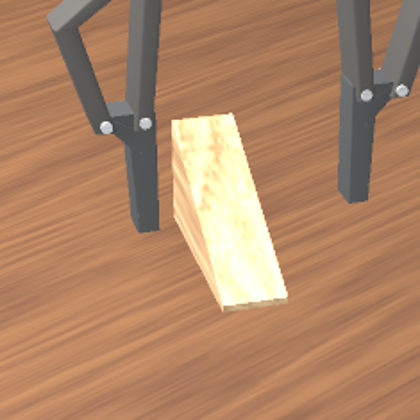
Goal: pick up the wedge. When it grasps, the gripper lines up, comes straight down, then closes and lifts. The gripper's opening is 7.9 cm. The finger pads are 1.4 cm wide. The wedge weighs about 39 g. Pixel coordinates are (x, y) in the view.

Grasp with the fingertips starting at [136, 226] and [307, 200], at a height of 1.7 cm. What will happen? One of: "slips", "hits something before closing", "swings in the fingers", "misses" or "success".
success
